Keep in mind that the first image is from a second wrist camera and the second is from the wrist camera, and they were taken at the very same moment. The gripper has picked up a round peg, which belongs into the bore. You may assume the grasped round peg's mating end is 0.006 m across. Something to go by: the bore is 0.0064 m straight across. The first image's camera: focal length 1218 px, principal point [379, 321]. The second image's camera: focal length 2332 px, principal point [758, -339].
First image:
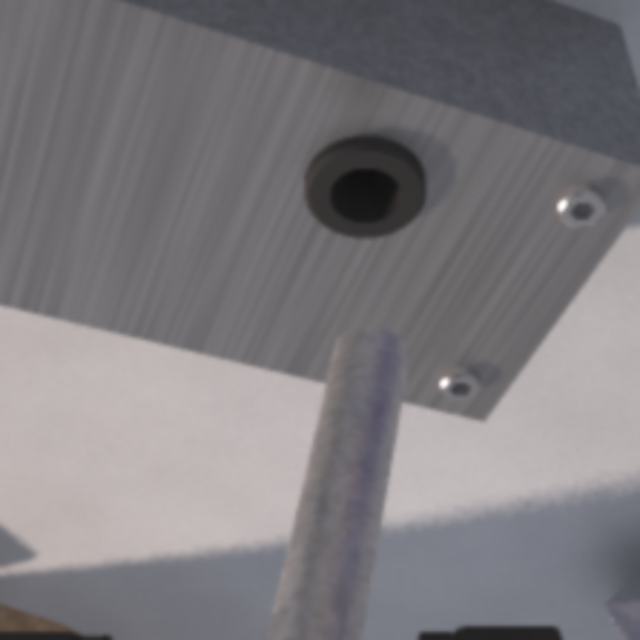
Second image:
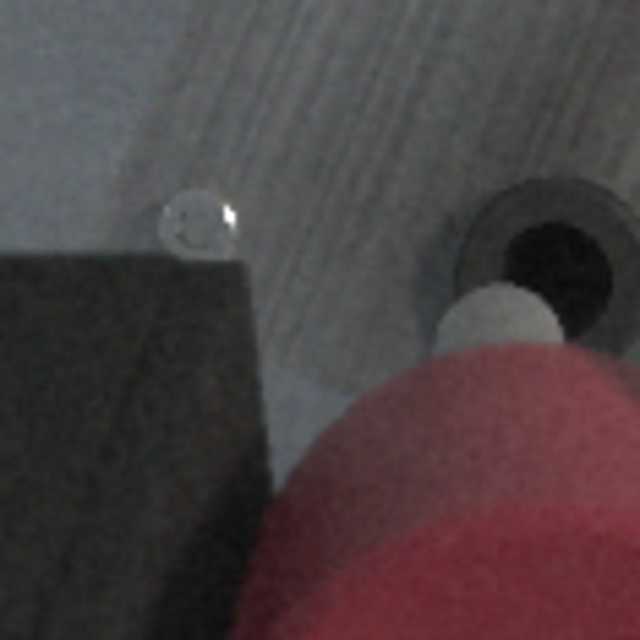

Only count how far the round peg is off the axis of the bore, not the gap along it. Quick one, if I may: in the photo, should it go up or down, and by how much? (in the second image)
Down, 0.7 mm
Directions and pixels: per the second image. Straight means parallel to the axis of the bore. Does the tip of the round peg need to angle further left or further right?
Further right
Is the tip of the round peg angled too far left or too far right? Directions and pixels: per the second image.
Too far left
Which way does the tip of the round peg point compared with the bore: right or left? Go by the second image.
Left
